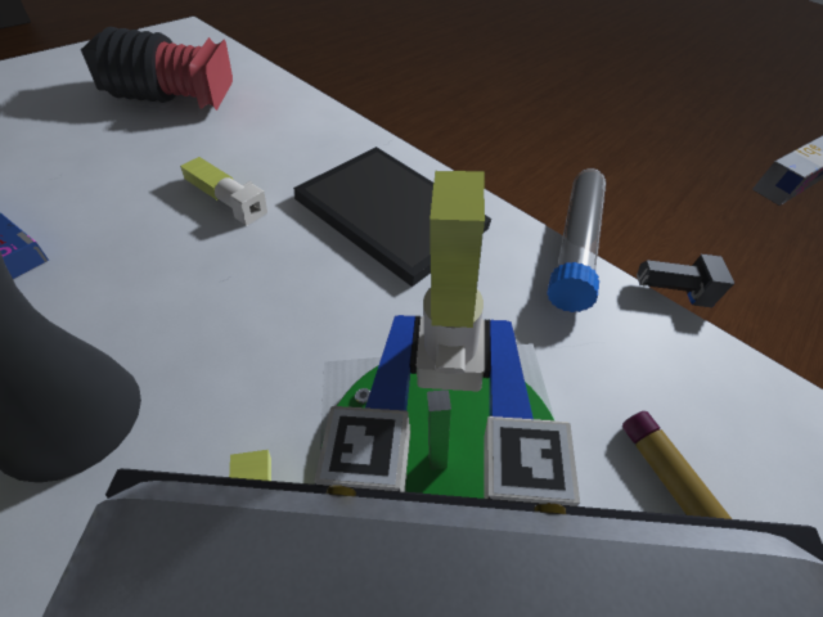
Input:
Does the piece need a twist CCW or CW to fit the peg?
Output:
It needs a 9.8° twist CCW.
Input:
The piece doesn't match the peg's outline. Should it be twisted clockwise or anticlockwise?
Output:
anticlockwise
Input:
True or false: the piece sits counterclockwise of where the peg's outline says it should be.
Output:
False.
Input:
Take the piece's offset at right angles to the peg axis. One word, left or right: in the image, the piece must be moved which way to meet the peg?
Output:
left
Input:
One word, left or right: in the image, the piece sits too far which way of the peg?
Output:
right
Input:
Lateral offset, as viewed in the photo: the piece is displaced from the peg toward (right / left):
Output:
Right
